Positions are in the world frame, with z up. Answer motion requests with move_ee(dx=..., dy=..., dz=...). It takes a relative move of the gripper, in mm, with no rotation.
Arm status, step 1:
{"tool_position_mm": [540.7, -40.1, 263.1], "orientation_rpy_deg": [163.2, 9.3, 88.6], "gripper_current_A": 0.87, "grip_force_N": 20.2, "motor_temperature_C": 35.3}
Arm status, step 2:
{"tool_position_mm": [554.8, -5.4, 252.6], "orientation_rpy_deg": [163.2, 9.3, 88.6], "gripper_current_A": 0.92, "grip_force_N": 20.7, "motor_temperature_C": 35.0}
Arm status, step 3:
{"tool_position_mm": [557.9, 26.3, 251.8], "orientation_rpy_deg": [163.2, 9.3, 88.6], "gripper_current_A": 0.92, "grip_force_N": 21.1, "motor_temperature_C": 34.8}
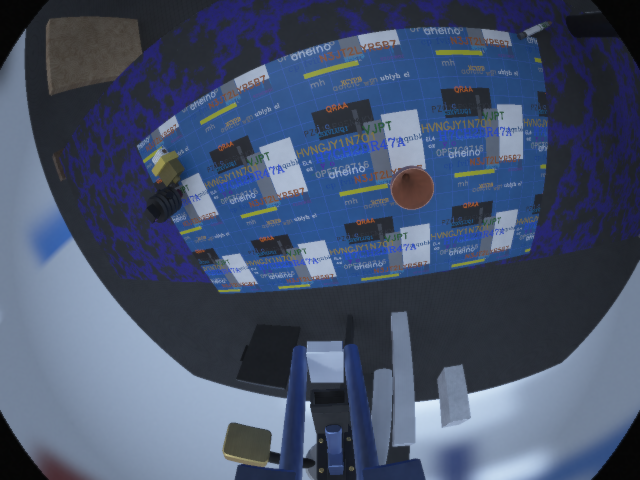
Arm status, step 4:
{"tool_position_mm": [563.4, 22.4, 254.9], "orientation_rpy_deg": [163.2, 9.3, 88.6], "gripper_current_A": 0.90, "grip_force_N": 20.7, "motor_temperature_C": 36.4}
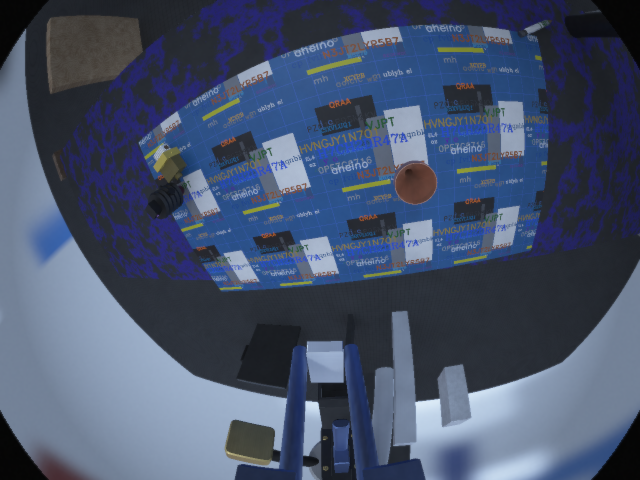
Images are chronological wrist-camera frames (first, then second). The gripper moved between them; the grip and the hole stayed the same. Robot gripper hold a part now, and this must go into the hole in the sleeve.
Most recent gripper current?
0.90 A
